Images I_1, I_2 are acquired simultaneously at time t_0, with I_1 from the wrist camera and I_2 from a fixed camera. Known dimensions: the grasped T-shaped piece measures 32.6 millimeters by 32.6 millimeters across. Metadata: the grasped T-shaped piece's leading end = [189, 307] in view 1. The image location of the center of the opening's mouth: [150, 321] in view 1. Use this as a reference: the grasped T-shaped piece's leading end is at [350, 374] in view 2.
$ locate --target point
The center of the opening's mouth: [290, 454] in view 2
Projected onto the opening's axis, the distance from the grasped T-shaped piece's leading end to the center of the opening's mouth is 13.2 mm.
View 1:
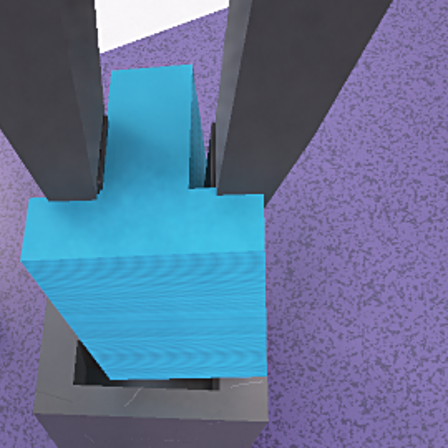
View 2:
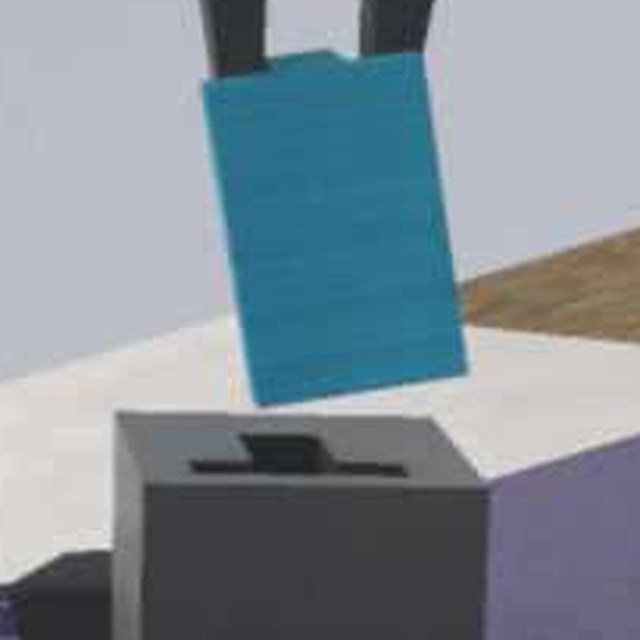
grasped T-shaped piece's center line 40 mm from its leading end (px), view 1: [156, 191]
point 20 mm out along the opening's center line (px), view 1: [149, 280]
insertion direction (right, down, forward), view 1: [-0.07, 0.35, 0.94]
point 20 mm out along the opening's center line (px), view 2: [293, 327]
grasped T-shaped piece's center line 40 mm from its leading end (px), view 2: [310, 117]
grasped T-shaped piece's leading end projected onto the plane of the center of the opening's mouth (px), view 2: [347, 458]
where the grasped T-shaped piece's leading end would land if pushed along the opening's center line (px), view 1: [186, 331]

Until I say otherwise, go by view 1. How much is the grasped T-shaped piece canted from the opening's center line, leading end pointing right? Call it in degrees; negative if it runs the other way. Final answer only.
10

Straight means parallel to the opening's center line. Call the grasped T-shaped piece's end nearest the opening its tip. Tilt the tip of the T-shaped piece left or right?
Left

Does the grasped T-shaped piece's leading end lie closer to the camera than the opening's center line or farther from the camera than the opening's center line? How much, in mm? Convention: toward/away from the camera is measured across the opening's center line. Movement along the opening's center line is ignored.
closer, 2.2 mm

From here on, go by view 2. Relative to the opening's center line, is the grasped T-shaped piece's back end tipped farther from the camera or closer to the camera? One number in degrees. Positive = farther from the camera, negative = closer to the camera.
-1
